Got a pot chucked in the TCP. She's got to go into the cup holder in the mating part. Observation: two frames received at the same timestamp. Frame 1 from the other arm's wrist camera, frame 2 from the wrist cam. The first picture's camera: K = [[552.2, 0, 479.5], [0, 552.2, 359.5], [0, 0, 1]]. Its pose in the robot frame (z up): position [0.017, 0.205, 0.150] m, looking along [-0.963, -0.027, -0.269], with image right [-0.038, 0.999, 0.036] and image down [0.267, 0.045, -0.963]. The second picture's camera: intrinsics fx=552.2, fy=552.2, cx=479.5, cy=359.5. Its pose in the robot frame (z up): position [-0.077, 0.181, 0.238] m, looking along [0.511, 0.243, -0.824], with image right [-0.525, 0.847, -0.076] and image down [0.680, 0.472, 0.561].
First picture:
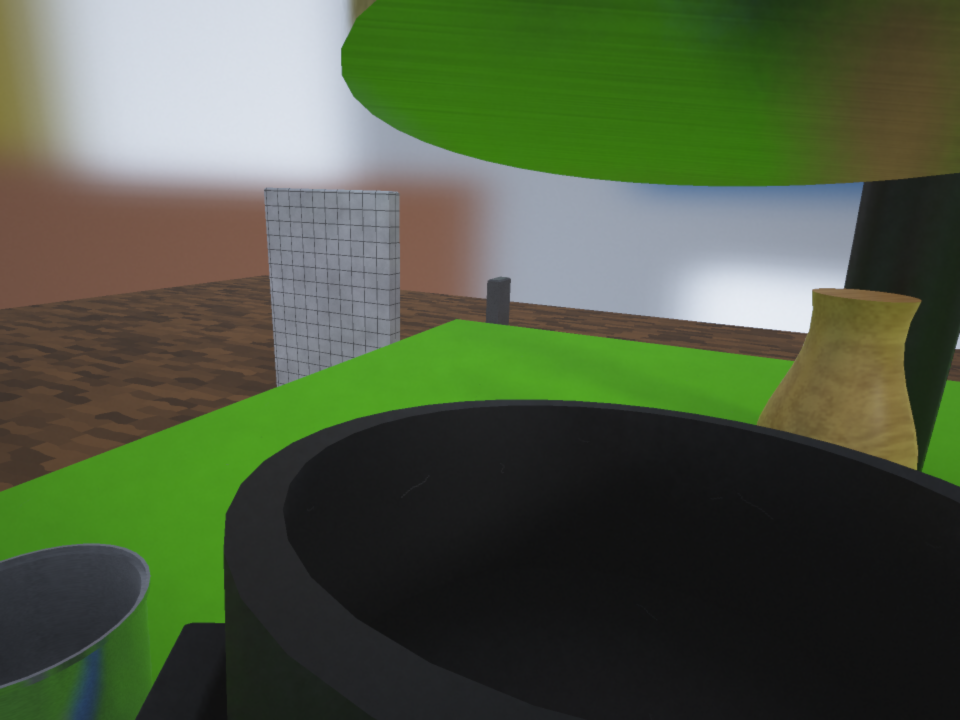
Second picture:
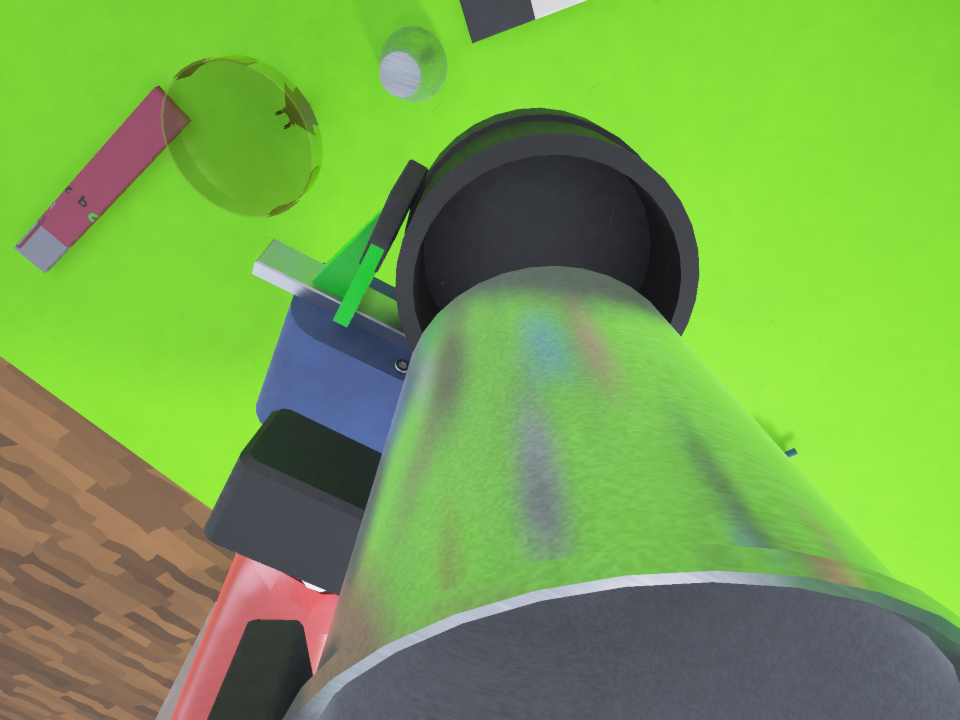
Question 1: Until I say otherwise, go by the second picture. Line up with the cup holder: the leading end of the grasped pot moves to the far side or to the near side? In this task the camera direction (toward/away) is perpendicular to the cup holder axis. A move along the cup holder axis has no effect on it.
near side
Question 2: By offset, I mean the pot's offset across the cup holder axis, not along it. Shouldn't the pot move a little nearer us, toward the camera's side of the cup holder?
Yes
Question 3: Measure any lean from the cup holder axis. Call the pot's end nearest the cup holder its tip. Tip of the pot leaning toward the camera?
Yes
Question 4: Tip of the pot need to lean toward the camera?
No
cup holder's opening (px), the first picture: [624, 481]
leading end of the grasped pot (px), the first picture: [715, 124]
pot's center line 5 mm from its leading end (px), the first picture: [726, 47]
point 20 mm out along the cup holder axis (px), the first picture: [643, 265]
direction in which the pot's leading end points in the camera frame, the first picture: [-0.08, 0.98, 0.16]
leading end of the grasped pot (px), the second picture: [543, 396]
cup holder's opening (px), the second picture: [546, 295]
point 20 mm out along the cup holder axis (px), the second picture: [556, 333]
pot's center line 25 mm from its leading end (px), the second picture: [562, 490]
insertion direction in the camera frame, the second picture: [0.01, -0.48, 0.88]
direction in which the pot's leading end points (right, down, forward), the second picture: [-0.02, -0.50, 0.87]
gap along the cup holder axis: 29.7 mm
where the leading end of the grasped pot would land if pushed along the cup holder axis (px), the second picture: [531, 328]
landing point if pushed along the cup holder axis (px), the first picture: [673, 522]
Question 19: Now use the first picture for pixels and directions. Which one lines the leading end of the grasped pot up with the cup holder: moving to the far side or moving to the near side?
far side
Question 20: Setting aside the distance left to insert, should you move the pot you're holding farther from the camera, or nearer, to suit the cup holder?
Farther
